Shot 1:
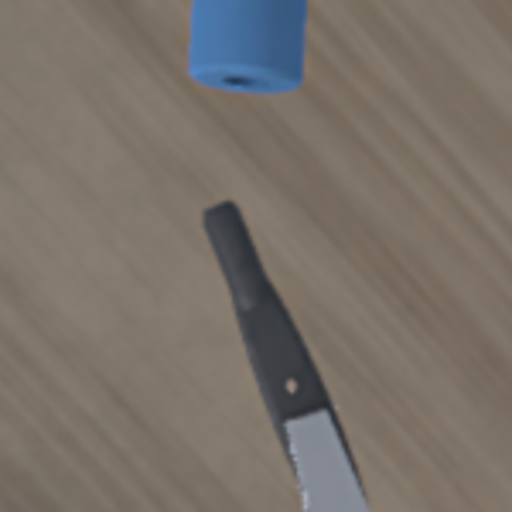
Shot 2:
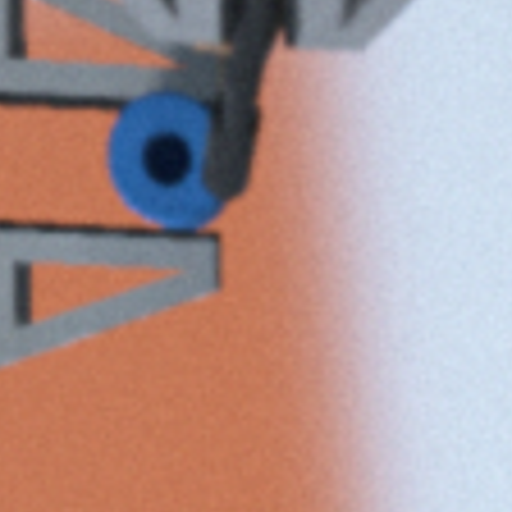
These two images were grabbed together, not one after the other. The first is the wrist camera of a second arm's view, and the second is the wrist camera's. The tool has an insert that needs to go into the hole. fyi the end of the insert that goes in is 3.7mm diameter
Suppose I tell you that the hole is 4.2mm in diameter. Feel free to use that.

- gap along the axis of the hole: 10.0 mm
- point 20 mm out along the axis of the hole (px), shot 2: (154, 142)
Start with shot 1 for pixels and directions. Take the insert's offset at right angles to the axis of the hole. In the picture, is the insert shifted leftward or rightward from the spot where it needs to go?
It's shifted leftward.
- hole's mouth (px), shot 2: (167, 157)
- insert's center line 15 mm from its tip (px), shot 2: (243, 70)
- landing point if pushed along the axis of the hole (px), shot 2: (226, 189)
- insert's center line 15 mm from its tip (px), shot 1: (279, 357)
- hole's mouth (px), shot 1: (245, 82)
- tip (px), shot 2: (224, 184)
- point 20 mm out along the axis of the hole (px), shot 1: (233, 315)
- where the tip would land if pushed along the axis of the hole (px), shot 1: (222, 91)
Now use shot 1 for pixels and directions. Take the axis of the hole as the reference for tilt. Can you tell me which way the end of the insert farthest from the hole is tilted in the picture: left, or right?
Right
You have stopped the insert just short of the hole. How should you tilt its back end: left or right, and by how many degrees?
Left, 26°
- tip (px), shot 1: (216, 204)
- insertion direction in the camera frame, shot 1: [0.07, -0.98, -0.17]
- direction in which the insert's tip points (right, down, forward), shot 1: [-0.37, -0.88, -0.28]
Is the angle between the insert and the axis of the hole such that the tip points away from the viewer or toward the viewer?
toward
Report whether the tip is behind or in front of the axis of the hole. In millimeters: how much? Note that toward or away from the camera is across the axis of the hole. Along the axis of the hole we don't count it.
4.8 mm behind
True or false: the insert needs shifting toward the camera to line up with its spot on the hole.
True
